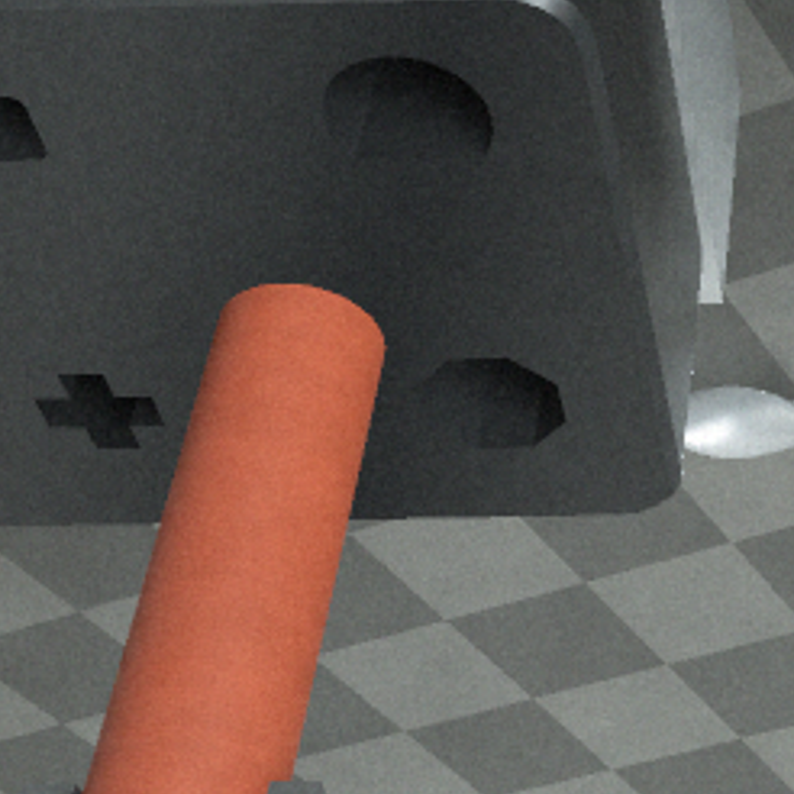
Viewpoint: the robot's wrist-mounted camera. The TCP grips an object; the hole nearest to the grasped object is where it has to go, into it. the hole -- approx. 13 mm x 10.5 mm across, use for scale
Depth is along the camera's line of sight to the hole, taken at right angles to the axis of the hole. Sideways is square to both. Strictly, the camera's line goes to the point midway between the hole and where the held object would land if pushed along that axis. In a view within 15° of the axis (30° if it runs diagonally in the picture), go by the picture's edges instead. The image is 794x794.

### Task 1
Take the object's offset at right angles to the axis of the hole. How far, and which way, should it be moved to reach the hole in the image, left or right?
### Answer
3.6 mm right
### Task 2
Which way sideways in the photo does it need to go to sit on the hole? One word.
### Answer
right
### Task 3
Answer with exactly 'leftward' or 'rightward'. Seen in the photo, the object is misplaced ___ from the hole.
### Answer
leftward
